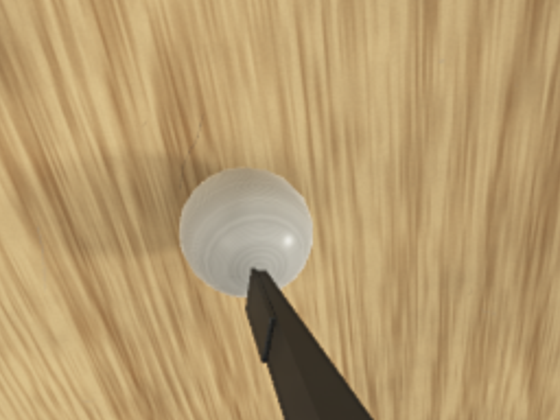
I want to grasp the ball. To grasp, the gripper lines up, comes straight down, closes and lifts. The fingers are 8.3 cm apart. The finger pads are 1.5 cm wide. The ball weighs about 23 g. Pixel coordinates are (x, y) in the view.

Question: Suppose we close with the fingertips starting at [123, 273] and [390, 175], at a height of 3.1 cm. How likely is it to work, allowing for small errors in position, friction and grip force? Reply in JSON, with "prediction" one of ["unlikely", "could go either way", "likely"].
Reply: {"prediction": "could go either way"}
